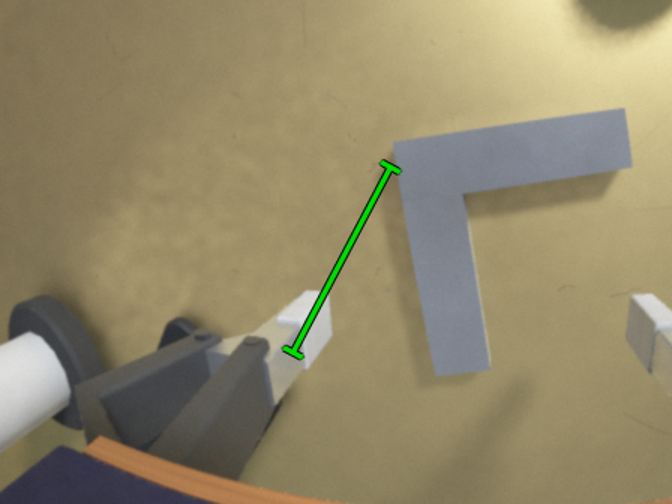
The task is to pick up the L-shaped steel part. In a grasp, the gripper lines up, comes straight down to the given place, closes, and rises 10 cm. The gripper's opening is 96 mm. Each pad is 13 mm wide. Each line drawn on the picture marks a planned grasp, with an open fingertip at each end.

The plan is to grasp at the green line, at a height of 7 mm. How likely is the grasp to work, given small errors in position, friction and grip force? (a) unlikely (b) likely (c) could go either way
a
